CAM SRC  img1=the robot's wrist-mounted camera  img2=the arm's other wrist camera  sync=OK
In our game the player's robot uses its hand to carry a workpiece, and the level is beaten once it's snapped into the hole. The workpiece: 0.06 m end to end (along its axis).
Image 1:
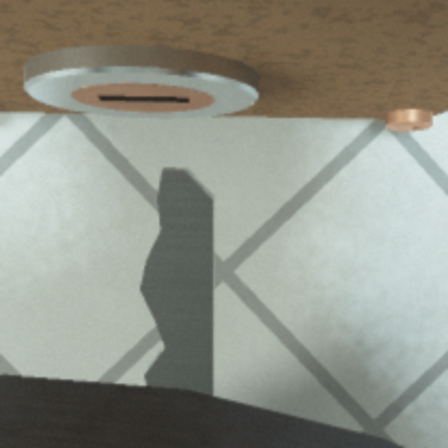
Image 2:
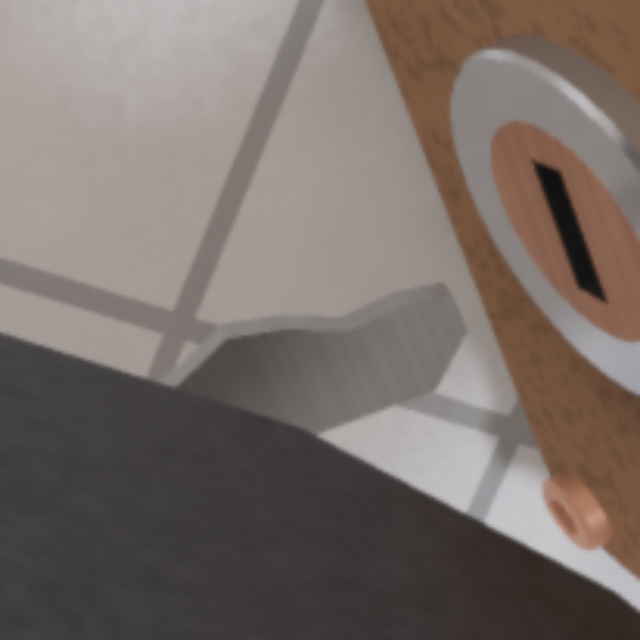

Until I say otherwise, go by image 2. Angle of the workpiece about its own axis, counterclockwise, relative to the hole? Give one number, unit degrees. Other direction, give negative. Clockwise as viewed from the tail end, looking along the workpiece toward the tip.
3.2
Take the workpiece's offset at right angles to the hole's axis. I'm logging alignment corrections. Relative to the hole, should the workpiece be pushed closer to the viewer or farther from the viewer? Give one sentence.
It should be pushed closer to the viewer.
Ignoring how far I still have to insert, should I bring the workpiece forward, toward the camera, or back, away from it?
I should bring it forward.
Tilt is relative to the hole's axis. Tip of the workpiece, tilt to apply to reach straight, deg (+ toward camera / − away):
-12.5°
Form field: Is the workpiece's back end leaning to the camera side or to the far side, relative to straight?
The back end leans 12.5° to the far side.
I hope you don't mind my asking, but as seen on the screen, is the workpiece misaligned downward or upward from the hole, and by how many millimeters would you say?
Downward, 0.6 mm
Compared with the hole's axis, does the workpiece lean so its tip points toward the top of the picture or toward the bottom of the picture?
Down
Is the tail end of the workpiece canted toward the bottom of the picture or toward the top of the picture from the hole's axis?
Up
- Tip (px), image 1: (174, 169)
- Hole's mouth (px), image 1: (144, 98)
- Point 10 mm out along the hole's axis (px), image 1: (144, 197)
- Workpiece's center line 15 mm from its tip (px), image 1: (176, 302)
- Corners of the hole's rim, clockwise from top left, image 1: (96, 94), (188, 96), (189, 102), (100, 100)
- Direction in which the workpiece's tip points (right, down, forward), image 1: [0.02, -0.95, -0.32]
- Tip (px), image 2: (455, 306)
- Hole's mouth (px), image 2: (570, 231)
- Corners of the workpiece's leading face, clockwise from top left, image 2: (443, 281), (453, 295), (467, 331), (457, 316)
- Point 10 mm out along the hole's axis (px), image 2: (421, 311)
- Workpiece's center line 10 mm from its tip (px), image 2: (298, 366)
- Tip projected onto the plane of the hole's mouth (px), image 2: (549, 255)
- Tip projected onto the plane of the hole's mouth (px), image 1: (174, 106)
